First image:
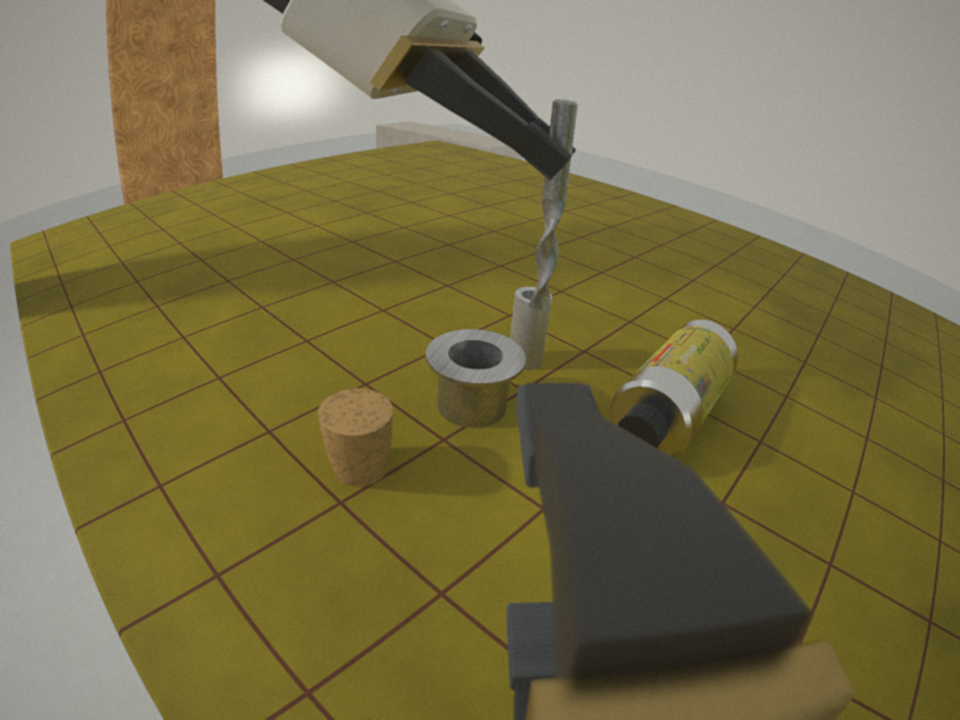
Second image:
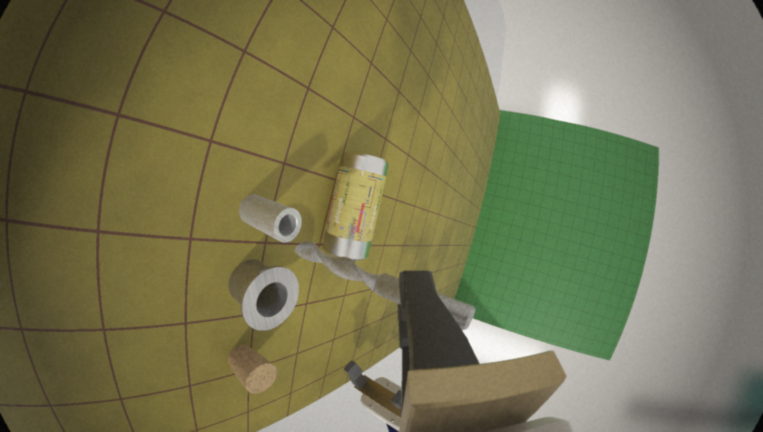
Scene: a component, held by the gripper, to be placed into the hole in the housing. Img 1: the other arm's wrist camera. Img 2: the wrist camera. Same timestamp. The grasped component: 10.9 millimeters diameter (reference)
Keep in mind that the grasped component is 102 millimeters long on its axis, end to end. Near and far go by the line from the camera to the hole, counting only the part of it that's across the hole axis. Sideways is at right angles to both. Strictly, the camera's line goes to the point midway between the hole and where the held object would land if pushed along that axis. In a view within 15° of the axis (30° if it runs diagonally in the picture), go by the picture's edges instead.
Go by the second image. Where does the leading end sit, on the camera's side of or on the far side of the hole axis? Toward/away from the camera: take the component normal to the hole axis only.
far side
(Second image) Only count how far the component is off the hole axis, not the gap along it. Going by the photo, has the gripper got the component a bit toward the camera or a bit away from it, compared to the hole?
A bit away from the camera, 15 mm.
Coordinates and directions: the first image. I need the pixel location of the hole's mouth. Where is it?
(533, 294)
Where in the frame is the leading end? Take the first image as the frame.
(539, 308)
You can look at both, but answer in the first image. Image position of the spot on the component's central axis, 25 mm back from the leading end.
(545, 261)
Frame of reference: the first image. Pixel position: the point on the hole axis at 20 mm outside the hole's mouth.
(538, 259)
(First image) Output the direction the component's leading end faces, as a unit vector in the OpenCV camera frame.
[-0.07, 0.83, 0.55]
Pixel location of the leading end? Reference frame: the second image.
(301, 246)
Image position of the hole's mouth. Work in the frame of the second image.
(288, 225)
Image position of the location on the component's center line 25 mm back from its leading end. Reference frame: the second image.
(331, 261)
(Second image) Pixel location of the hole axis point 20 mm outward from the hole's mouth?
(312, 235)
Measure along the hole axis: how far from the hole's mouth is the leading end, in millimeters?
1 mm
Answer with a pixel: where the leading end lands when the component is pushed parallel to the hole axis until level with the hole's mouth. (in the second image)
(299, 246)
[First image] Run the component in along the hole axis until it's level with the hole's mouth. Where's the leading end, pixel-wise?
(539, 310)
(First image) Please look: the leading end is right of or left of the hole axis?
right
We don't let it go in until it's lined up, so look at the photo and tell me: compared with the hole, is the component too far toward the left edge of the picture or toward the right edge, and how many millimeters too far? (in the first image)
Toward the right edge, 4 mm
